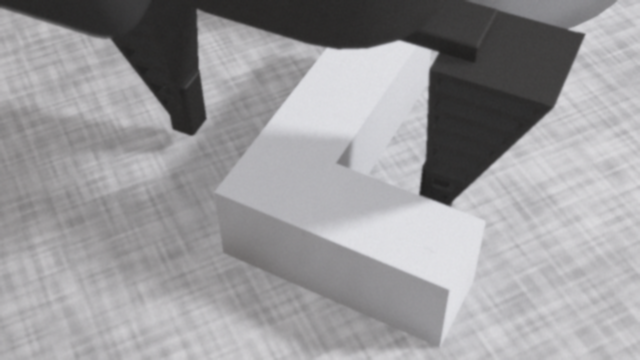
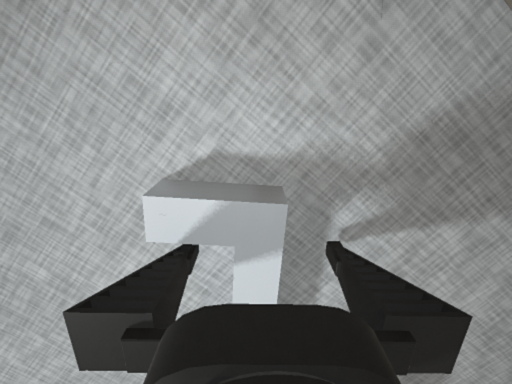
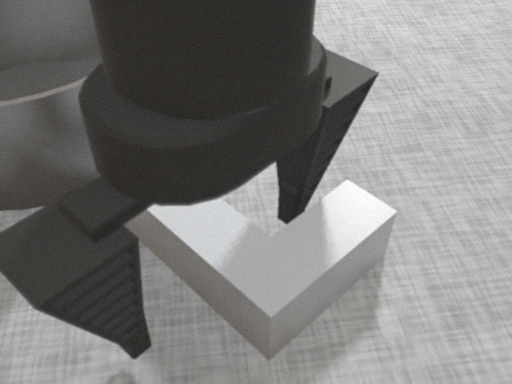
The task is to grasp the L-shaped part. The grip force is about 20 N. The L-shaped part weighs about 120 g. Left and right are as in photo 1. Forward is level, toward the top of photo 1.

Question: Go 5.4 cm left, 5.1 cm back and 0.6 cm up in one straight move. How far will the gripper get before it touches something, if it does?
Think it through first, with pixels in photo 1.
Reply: Path of the gripper's tip: [307, 164] to [131, 276]
Height above the table: 0.9 cm to 1.5 cm
After 0.9 cm, a finger hits the L-shaped part at [405, 192].
Answer: About 0.9 cm
